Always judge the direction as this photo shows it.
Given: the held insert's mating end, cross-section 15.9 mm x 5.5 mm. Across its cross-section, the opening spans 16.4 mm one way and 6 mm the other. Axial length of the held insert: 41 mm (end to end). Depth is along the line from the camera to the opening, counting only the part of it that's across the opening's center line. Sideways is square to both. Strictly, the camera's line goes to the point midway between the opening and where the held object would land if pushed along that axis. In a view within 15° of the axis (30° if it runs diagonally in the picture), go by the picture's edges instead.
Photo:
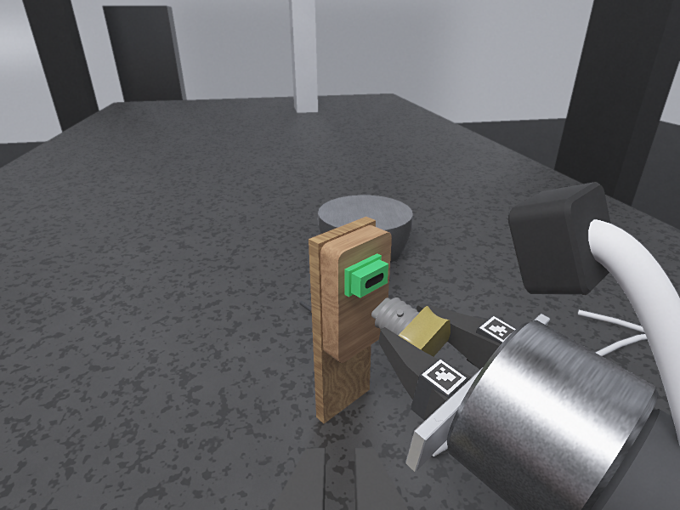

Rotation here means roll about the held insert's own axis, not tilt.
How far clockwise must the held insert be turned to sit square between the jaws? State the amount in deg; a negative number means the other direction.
23

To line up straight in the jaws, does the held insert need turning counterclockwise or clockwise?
clockwise
